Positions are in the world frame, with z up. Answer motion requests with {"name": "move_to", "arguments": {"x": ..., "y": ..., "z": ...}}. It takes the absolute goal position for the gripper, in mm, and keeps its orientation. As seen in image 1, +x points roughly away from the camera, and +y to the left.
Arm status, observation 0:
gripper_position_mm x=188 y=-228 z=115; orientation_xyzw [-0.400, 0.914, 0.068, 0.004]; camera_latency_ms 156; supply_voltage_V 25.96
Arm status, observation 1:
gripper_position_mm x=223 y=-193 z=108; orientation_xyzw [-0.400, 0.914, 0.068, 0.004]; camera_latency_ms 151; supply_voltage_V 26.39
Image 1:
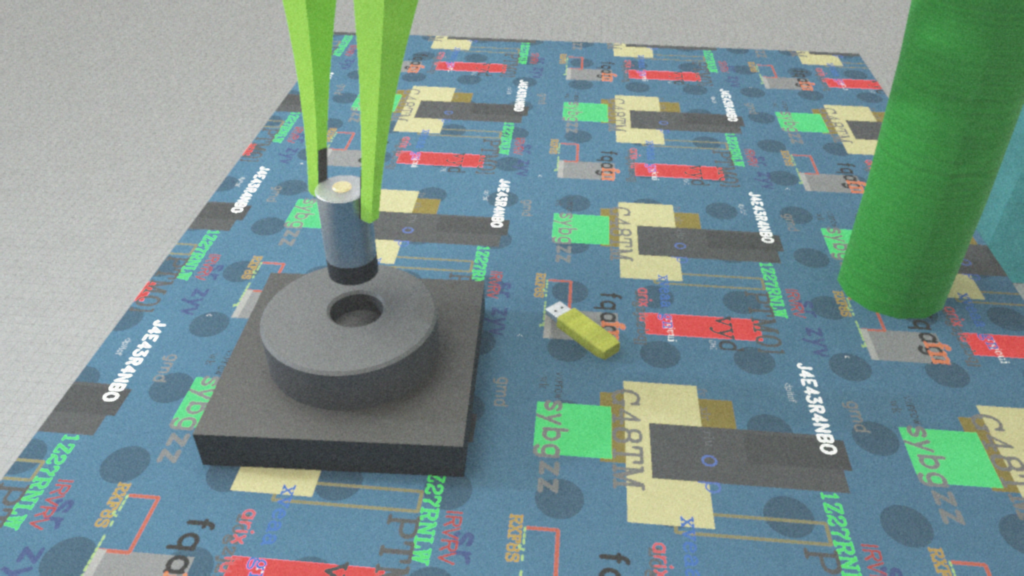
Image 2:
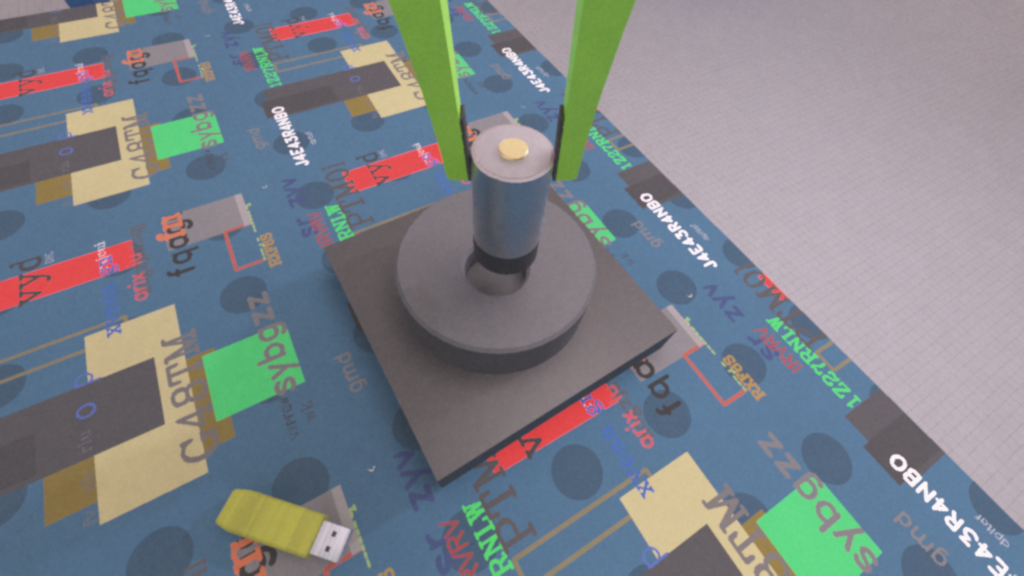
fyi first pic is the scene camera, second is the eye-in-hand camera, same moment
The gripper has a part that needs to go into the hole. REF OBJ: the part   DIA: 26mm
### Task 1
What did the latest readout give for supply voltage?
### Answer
26.39 V
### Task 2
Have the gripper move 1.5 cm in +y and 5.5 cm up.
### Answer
{"name": "move_to", "arguments": {"x": 223, "y": -178, "z": 163}}
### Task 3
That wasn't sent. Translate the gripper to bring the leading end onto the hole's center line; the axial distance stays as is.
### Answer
{"name": "move_to", "arguments": {"x": 217, "y": -192, "z": 108}}
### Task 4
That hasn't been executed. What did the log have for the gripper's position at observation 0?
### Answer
x=188 y=-228 z=115
